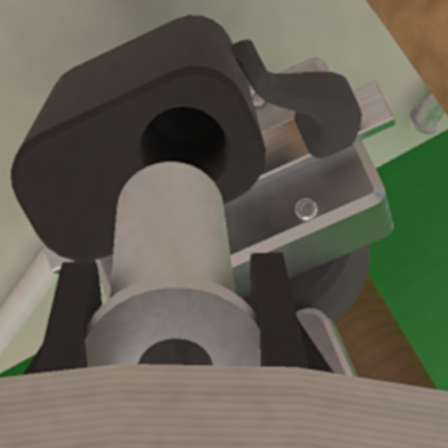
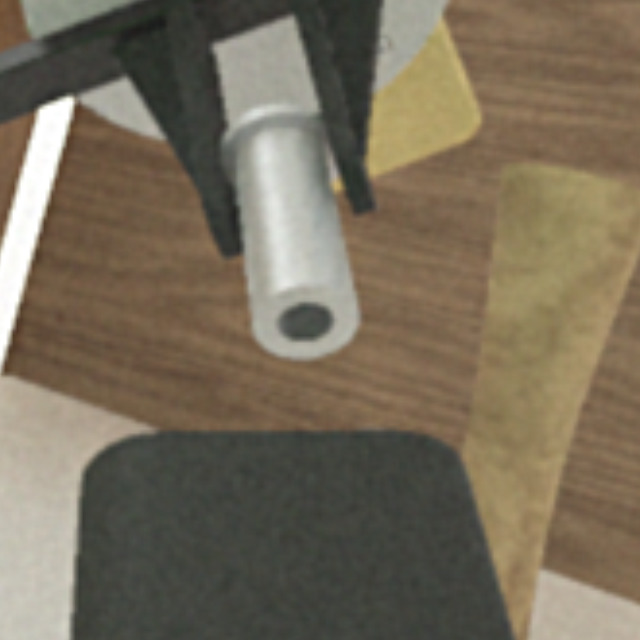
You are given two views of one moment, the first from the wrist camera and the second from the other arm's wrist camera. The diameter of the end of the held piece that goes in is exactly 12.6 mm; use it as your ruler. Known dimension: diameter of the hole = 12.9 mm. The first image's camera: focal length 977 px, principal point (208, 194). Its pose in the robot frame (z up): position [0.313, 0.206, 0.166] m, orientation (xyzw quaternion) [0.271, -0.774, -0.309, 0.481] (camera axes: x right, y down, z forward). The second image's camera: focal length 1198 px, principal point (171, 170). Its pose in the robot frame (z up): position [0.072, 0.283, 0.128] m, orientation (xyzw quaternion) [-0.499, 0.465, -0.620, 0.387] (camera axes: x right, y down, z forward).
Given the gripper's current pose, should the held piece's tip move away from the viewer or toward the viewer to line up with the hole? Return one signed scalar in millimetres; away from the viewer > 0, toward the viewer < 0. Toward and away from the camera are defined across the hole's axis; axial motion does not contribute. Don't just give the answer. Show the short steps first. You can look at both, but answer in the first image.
The first image: tip at (170, 211), hole at (183, 149)
The second image: tip at (305, 322), hole at (346, 499)
Let g be the gap along the axis, d the offset away from the first image's camera, and s the offset to the right in the first image
s ≈ -1.5 mm
In the first image it looks 7.3 mm out along the axis: 0.29 g + 0.96 d + 0.02 s = 7.3
In the second image it looks 20.6 mm out along the axis: 0.76 g + 0.63 d + 0.18 s = 20.6
Solving: g = 28.2 mm, d = -0.9 mm
Answer: 0.9

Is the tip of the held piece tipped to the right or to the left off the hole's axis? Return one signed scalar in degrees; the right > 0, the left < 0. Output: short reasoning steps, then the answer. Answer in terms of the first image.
Tip at (170, 211)
30 mm back along its center line: (174, 354)
If it were straight, that would be at (165, 327)
The difference has a component of 10.2 px to the right
At about 11.03 px/mm, that's 10.2 / 11.03 = 0.9 mm
Its rear end leans asin(0.9 / 30) = 2° that way, so its tip points to the left
Answer: -2

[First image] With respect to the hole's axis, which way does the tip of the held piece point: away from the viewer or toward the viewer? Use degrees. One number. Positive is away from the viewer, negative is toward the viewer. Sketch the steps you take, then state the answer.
Tip at (170, 211)
30 mm back along its center line: (174, 354)
If it were straight, that would be at (165, 327)
The difference has a component of 27.4 px away from the viewer
At about 9.84 px/mm, that's 27.4 / 9.84 = 2.8 mm
Its rear end leans asin(2.8 / 30) = 5° that way, so its tip points toward the viewer
Answer: -5

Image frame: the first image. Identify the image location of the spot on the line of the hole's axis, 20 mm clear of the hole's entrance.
(183, 195)

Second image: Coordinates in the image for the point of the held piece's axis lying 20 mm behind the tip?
(288, 211)

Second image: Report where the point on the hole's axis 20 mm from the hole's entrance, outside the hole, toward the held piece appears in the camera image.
(322, 360)

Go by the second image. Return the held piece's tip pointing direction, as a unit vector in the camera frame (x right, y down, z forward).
[0.03, 0.63, -0.78]

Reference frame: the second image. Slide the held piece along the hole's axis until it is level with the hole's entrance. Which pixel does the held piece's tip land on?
(336, 510)

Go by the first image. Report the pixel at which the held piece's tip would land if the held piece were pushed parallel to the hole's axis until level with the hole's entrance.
(173, 143)

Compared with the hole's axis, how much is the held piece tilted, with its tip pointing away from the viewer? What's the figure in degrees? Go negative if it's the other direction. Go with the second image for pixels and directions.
6

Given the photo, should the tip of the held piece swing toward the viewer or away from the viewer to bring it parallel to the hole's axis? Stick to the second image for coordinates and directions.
Toward
